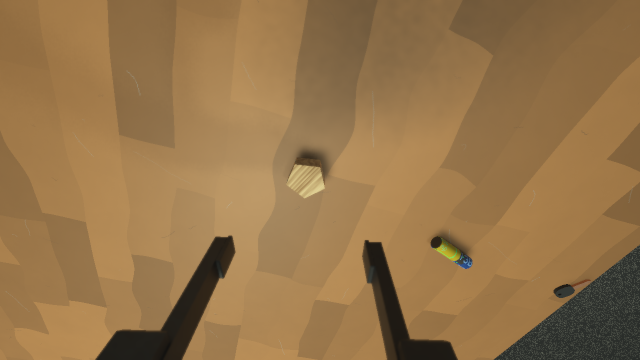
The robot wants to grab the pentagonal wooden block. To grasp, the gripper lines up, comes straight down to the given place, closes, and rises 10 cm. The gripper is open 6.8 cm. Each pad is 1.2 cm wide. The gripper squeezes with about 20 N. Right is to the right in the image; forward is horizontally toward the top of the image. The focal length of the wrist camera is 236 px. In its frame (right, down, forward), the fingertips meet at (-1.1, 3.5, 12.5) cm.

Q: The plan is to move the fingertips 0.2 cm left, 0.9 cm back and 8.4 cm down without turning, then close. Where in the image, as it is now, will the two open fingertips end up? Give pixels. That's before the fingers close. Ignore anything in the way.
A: (265, 181) and (345, 183)

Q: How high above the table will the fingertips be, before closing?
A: 2.0 cm

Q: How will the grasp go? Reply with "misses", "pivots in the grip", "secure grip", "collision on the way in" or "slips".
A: misses
